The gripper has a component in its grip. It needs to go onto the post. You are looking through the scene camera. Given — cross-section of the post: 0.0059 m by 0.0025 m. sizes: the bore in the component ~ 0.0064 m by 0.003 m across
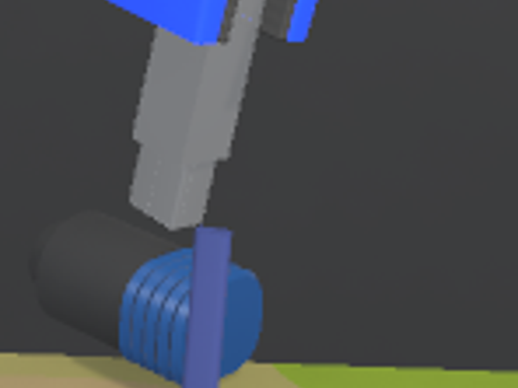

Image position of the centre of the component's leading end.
[164, 213]

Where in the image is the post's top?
[213, 230]

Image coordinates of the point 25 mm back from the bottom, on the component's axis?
[198, 66]

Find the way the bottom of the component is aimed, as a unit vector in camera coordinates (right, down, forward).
[-0.23, 0.96, 0.19]

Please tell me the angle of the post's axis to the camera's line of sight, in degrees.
69°

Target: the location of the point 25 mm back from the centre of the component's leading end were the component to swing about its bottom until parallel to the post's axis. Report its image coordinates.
[177, 60]

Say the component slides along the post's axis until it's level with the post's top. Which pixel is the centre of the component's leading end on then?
[163, 224]

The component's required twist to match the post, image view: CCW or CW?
CCW

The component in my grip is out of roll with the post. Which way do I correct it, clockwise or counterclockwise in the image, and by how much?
Counterclockwise, by 32°.

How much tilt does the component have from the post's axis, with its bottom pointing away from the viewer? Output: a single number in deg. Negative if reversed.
3

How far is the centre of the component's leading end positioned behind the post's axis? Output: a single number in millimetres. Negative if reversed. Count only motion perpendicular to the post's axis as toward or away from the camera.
1

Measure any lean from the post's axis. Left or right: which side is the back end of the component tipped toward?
Right

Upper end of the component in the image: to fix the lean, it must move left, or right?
left
